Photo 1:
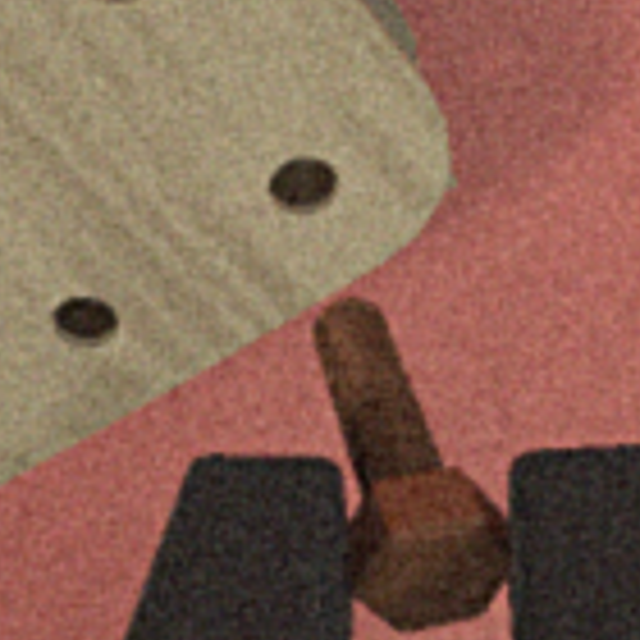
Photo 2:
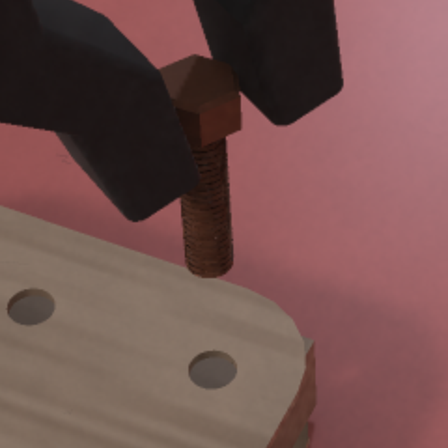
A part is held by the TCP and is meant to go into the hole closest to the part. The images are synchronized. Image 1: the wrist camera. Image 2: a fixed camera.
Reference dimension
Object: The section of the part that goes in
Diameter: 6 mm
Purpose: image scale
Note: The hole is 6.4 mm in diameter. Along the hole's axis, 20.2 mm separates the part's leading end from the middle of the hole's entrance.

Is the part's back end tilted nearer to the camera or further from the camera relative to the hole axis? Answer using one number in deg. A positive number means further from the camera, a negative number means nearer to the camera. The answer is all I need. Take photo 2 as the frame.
6

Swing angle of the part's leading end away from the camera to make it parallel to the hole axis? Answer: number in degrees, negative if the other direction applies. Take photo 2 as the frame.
6

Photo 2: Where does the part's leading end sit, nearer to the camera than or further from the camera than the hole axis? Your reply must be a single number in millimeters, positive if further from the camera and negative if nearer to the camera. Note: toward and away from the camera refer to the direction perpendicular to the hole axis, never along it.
0.9

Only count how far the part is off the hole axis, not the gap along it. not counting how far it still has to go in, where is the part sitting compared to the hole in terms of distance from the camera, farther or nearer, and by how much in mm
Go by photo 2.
farther, 0.9 mm

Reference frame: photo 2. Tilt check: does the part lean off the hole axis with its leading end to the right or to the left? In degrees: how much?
1° left

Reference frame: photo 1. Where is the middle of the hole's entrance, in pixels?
(304, 186)

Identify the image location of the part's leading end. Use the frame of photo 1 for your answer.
(348, 327)

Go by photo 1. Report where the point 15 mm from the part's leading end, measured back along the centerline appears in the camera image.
(391, 450)

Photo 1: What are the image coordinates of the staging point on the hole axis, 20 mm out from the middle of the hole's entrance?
(331, 330)

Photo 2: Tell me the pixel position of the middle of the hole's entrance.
(212, 369)

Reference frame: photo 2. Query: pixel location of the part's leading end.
(209, 263)

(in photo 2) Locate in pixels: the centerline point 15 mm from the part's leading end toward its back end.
(203, 169)

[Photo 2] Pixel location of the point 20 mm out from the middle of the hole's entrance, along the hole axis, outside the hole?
(202, 270)

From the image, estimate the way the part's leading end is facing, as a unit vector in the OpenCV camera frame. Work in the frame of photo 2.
[-0.04, 0.68, 0.73]

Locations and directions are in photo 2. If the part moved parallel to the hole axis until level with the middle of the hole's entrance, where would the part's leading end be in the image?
(219, 363)

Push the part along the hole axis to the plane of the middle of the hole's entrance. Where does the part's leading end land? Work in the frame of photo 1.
(318, 182)

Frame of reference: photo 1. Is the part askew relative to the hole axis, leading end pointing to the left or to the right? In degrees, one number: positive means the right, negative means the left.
-4

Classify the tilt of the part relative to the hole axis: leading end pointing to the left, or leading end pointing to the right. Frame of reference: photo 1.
left
